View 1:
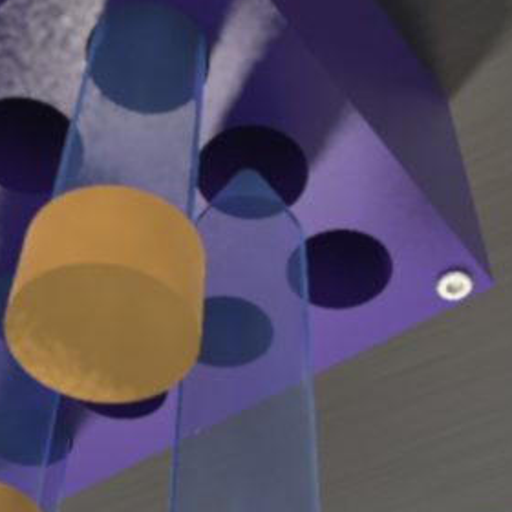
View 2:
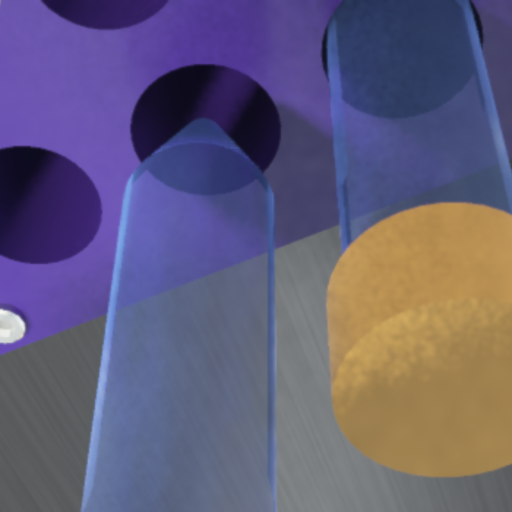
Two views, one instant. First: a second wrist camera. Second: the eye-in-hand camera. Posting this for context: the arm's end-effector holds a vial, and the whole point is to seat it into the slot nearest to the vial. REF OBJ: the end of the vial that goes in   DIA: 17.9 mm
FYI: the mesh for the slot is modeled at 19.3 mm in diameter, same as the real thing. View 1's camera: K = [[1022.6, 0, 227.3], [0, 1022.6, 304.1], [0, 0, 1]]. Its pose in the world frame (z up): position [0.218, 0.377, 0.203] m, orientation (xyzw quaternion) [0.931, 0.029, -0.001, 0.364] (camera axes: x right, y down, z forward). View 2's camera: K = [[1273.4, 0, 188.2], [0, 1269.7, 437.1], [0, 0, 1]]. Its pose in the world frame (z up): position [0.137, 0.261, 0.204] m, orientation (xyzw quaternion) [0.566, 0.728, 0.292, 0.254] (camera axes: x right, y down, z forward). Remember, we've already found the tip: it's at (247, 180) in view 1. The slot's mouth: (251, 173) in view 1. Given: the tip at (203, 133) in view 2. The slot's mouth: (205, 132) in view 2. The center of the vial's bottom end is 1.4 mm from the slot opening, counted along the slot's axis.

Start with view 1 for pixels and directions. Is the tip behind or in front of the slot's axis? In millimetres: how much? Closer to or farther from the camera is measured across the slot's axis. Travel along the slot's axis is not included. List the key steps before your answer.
View 1: tip at (247, 180), slot at (251, 173)
View 2: tip at (203, 133), slot at (205, 132)
Let g be the gap along the axis, d the offset away from view 1's camera, and s the offset to the right in view 1
s ≈ -0.6 mm
In view 1 it looks 1.1 mm out along the axis: 0.58 g + 0.82 d = 1.1
In view 2 it looks -0.3 mm across the axis (right is positive): -0.99 d - 0.14 s = -0.3
Solving: g = 1.3 mm, d = 0.4 mm
=> behind, 0.4 mm
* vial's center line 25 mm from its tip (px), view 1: (246, 280)
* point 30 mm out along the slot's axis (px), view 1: (249, 294)
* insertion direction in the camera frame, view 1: [0.02, -0.68, 0.74]
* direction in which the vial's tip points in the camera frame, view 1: [0.02, -0.68, 0.73]
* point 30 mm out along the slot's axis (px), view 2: (197, 279)
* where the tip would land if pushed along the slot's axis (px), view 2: (203, 127)
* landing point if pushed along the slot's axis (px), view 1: (247, 175)
